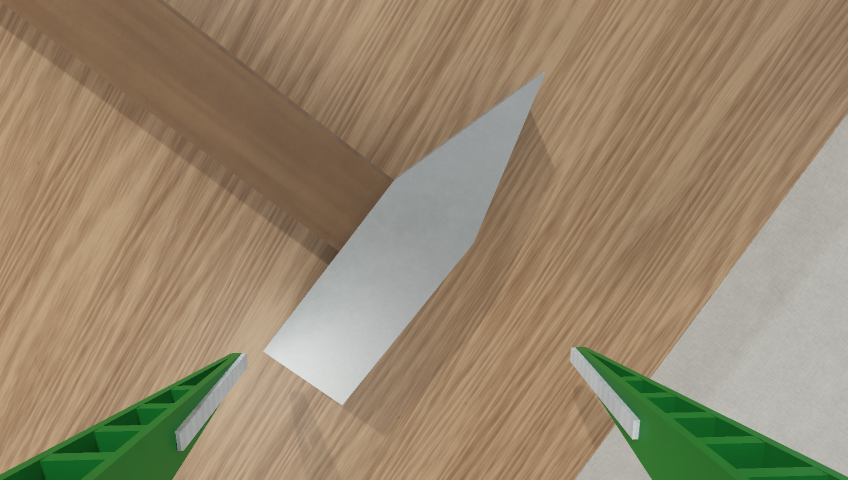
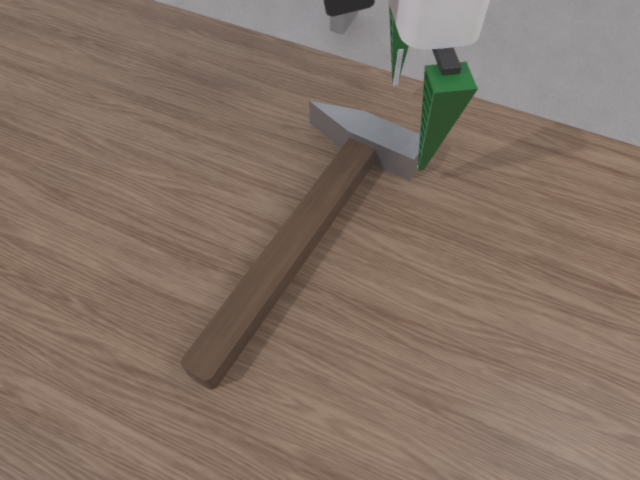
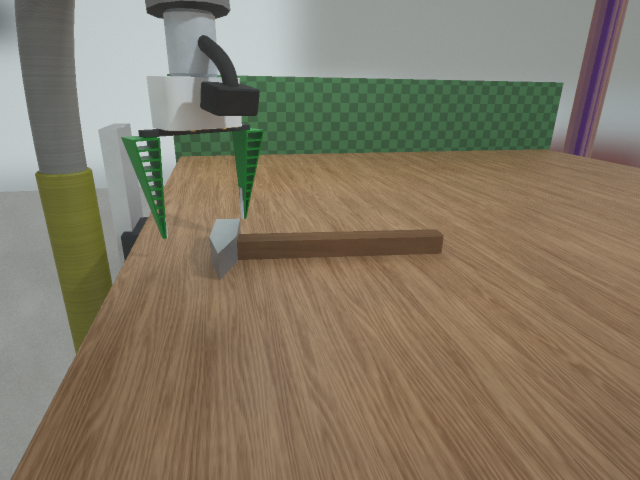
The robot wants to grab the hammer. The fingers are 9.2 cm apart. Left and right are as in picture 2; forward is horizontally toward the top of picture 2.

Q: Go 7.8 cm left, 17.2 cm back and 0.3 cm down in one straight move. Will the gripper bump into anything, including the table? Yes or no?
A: Yes
